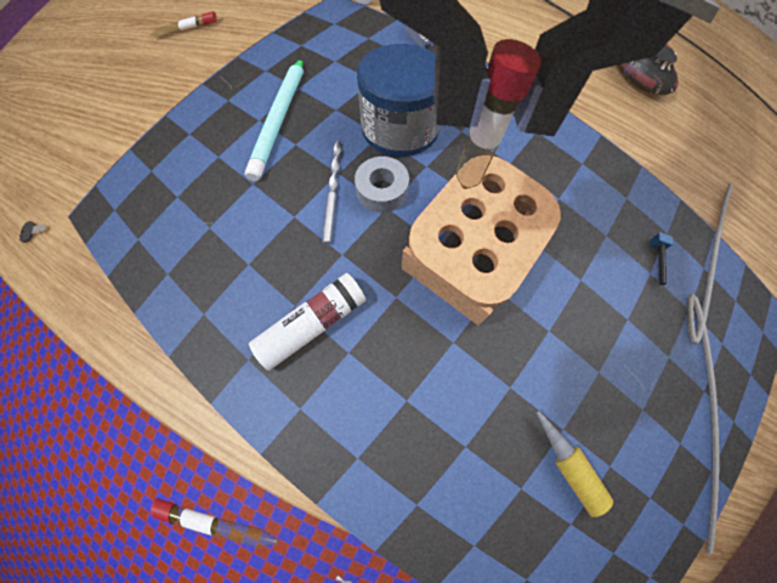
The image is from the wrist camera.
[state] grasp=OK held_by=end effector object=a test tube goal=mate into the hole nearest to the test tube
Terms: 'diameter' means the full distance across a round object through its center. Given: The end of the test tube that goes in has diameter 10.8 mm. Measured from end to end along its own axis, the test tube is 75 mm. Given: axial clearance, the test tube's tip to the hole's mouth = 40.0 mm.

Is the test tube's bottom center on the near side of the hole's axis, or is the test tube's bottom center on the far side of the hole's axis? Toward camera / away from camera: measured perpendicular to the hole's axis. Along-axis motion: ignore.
Far side
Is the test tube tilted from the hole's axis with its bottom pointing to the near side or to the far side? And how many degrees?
Far side, 3°
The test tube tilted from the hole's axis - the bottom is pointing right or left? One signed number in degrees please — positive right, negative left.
-2
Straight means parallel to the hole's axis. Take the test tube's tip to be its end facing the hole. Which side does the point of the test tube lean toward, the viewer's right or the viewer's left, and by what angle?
The viewer's left, 2°
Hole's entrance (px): (451, 236)
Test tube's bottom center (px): (464, 186)
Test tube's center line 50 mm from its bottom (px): (494, 112)
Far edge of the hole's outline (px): (454, 225)
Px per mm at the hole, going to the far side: 1.8
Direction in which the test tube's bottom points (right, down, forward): [-0.02, 0.23, 0.97]
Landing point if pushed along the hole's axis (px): (451, 228)
